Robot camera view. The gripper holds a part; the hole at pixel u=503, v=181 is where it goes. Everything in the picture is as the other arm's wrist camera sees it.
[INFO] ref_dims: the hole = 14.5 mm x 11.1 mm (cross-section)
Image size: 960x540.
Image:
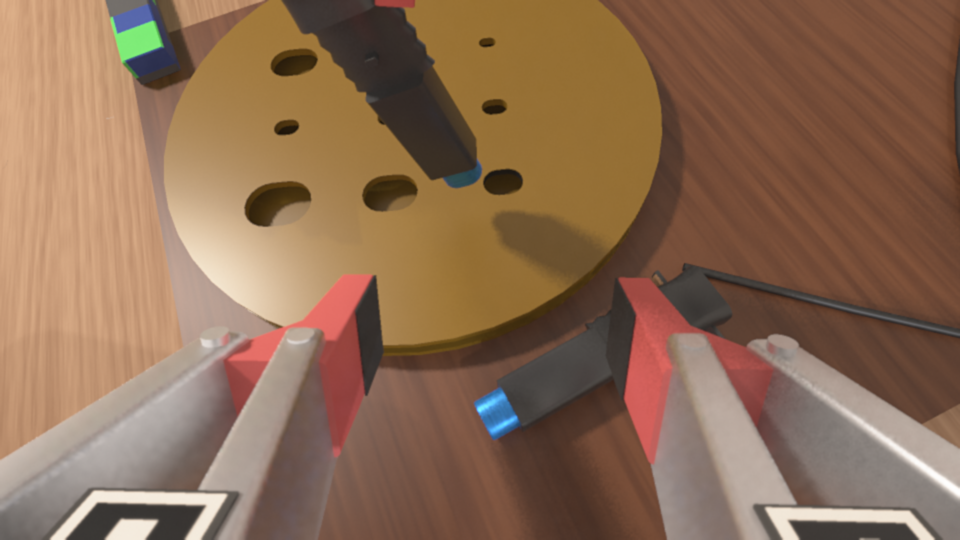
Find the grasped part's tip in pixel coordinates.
(464, 175)
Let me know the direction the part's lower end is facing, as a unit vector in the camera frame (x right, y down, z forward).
[0.37, 0.40, 0.84]
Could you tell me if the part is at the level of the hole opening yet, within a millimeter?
no
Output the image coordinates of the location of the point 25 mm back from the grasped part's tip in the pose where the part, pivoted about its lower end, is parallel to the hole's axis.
(456, 120)
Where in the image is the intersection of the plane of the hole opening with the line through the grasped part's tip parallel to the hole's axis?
(469, 206)
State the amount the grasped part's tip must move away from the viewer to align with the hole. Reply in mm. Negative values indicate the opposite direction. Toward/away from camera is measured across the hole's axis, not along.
9.2
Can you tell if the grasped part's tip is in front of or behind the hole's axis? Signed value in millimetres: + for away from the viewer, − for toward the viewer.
-9.2
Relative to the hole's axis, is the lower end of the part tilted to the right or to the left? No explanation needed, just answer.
right
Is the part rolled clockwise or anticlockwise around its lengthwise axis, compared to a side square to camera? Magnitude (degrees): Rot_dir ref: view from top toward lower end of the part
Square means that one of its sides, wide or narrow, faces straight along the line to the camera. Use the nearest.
27.1° clockwise
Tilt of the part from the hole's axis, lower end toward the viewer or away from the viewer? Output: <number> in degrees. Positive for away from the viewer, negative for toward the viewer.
-1.8
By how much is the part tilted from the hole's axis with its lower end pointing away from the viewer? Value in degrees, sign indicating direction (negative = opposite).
-1.8
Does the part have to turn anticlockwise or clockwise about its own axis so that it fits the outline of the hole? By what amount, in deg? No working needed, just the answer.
2.5° anticlockwise
